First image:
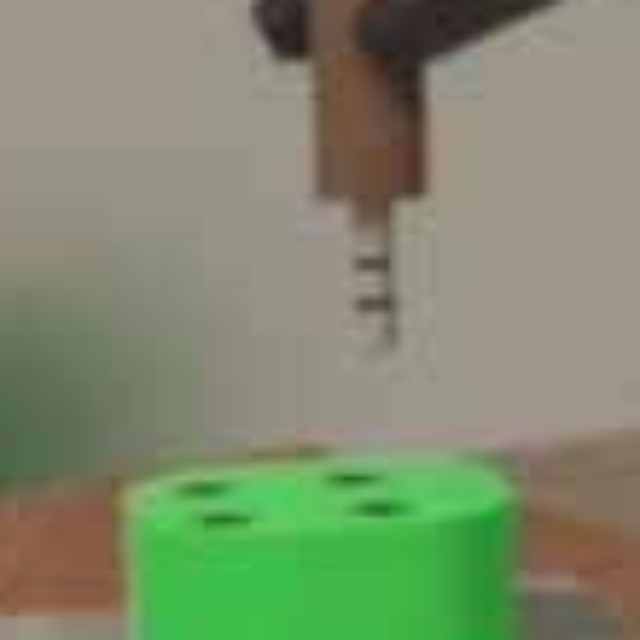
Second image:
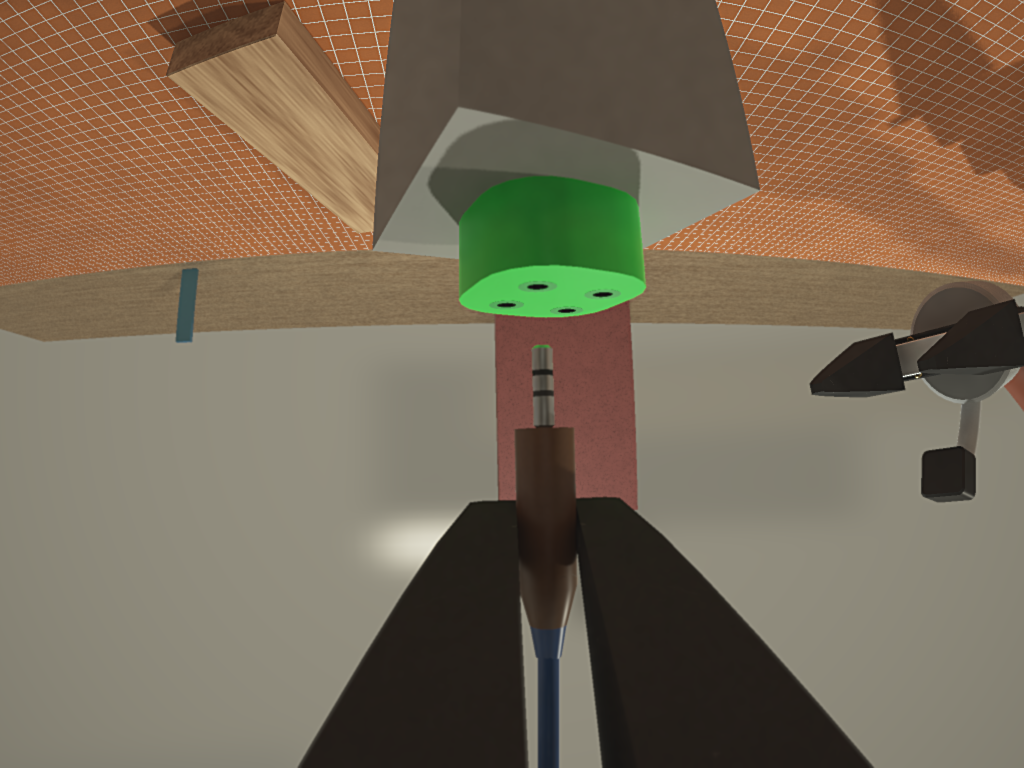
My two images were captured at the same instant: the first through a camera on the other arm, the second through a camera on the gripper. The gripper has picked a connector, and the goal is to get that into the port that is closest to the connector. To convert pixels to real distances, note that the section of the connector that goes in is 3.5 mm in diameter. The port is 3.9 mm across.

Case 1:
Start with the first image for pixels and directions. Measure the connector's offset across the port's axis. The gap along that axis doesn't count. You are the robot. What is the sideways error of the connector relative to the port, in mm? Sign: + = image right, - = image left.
+2.3 mm
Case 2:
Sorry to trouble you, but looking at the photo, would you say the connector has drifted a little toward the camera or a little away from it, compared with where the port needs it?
away
